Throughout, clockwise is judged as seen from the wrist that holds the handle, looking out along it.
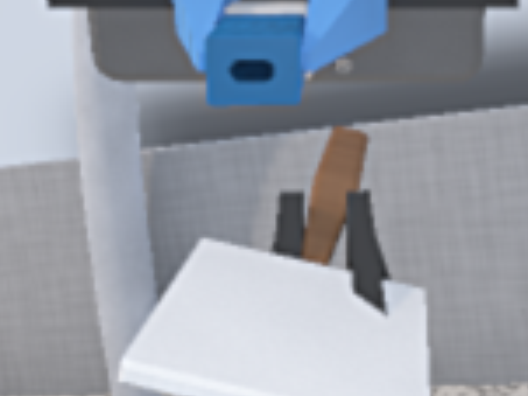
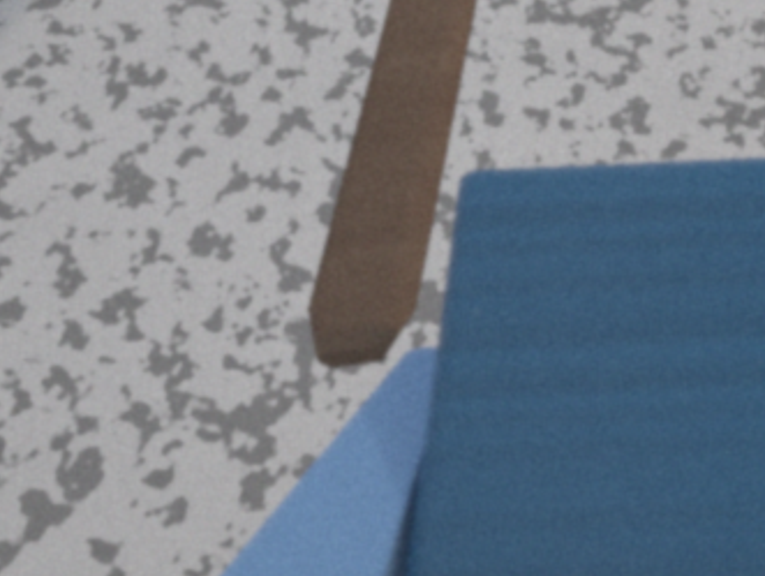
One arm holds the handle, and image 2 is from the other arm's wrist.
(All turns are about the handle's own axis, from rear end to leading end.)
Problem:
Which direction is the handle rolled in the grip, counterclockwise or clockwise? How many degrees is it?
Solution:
Clockwise, 13.1°
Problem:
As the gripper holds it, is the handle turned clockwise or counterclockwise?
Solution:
Clockwise
